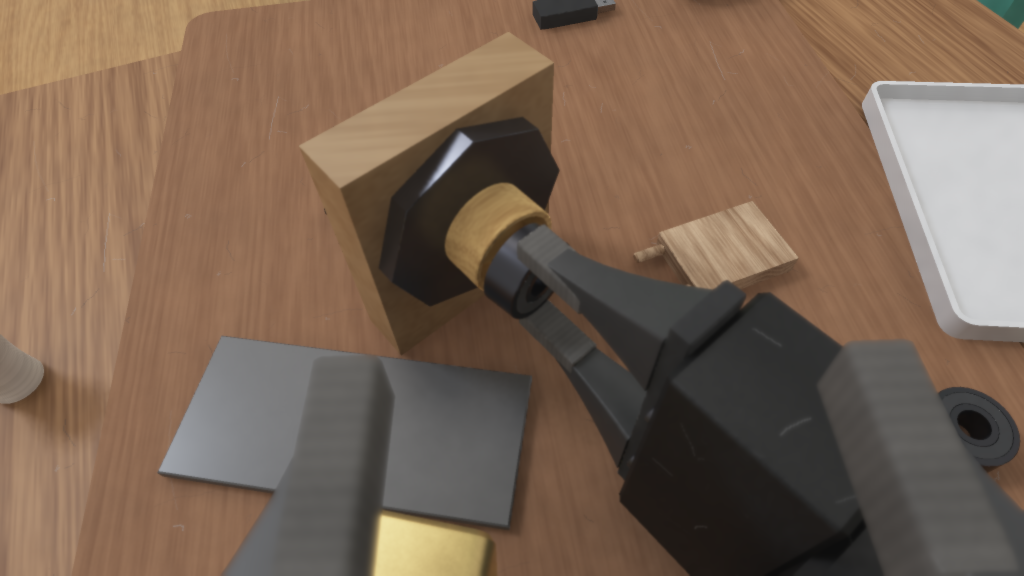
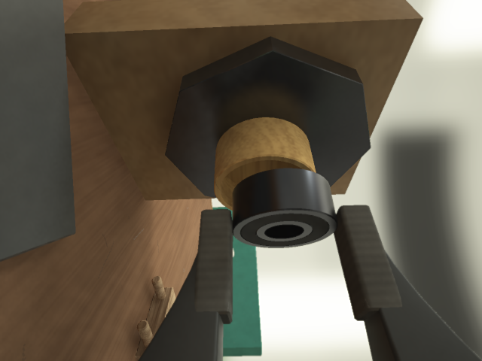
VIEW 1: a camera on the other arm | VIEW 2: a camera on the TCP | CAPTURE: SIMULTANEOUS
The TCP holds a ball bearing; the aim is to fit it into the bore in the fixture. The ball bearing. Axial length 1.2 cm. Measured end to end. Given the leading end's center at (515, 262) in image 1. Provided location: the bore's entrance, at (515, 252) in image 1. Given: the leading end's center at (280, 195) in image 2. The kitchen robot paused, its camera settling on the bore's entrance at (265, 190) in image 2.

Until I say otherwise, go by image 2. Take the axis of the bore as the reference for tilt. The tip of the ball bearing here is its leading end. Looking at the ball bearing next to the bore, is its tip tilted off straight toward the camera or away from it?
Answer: Its tip is tilted off toward the camera.

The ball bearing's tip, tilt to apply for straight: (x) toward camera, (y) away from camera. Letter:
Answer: y

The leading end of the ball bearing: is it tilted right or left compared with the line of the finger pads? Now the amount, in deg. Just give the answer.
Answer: 0.0°

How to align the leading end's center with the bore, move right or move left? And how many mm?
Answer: Left, 4 mm

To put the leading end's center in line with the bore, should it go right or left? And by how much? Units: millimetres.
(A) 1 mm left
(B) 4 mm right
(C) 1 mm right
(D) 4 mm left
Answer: D

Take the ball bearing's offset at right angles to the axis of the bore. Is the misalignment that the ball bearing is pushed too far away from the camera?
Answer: No

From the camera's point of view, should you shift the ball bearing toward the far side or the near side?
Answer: The far side
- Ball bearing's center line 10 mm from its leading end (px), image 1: (538, 279)
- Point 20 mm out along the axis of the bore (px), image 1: (556, 290)
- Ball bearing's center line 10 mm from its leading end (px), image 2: (283, 226)
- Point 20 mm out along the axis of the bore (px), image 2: (270, 248)
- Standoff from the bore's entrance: 5 mm
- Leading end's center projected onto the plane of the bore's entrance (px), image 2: (278, 181)
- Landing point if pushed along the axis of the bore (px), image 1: (504, 252)

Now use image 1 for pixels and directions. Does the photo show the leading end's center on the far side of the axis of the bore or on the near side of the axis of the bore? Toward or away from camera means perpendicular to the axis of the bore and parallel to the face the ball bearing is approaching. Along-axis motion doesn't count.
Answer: Near side

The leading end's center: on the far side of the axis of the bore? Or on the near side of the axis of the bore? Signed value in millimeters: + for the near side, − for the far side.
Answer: +5

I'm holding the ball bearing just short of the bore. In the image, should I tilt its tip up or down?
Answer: Up
